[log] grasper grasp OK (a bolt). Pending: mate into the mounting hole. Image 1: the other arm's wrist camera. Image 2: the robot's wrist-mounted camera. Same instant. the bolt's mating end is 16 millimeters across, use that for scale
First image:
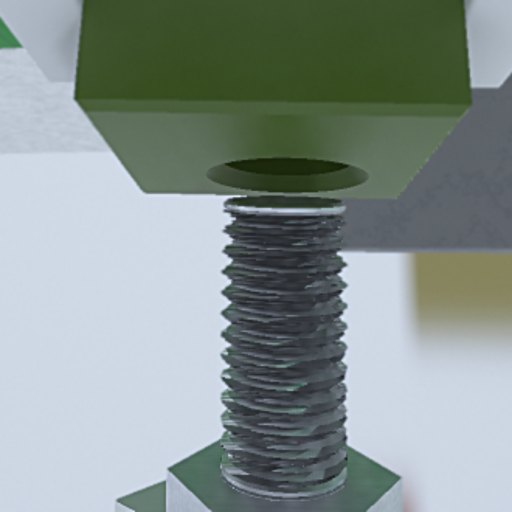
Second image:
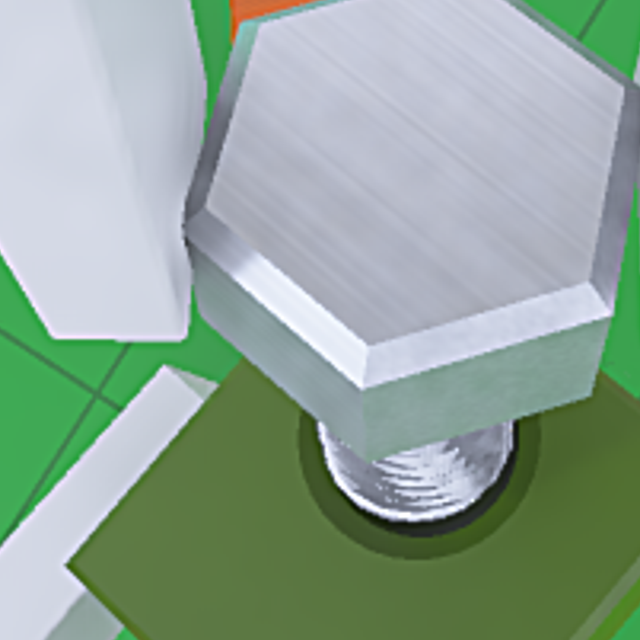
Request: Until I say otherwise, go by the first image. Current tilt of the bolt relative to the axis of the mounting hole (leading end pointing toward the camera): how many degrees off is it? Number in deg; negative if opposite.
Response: 15
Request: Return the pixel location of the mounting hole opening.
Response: (286, 176)
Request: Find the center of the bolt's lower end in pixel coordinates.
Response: (284, 199)
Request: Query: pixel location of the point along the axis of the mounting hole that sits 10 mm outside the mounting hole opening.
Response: (286, 257)
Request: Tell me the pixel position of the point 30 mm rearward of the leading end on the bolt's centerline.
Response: (283, 446)
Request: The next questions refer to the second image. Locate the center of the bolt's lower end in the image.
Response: (414, 432)
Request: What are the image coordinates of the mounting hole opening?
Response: (417, 434)
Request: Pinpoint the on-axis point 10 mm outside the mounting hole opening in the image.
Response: (396, 415)
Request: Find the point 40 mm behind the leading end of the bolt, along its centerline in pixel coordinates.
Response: (416, 203)
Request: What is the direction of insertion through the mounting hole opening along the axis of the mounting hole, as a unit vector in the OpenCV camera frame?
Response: [0.22, 0.26, 0.94]
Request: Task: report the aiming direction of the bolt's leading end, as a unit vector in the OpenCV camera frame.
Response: [0.05, 0.45, 0.89]
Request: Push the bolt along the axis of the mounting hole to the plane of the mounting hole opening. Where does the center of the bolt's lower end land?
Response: (419, 437)
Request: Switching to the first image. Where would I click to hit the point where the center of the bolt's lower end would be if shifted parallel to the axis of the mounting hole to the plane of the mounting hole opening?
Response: (284, 176)
